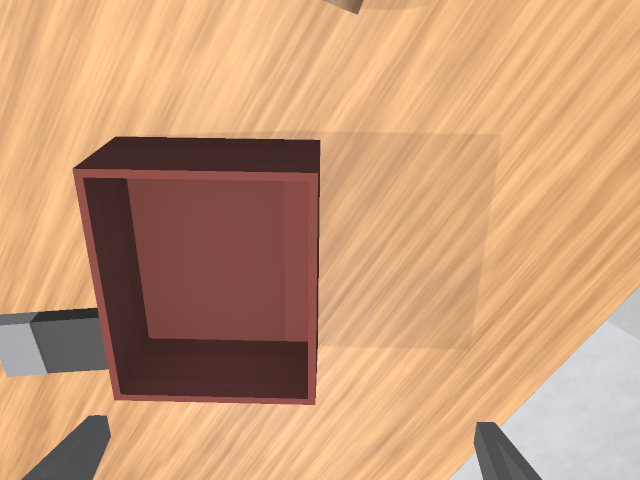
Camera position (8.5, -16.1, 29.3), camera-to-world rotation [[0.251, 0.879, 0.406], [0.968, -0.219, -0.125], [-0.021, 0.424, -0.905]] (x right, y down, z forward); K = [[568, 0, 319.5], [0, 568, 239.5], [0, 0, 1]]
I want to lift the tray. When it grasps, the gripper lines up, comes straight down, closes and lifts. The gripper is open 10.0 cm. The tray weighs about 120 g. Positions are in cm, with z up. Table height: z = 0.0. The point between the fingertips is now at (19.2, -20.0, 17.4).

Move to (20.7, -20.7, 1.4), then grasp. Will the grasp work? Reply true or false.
true

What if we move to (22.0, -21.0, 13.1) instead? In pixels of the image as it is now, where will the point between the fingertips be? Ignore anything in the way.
(291, 405)

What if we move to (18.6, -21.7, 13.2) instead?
(247, 336)

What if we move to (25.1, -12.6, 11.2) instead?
(521, 393)

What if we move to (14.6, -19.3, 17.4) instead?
(266, 283)

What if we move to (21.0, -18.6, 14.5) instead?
(352, 396)

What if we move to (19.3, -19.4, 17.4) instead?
(313, 427)
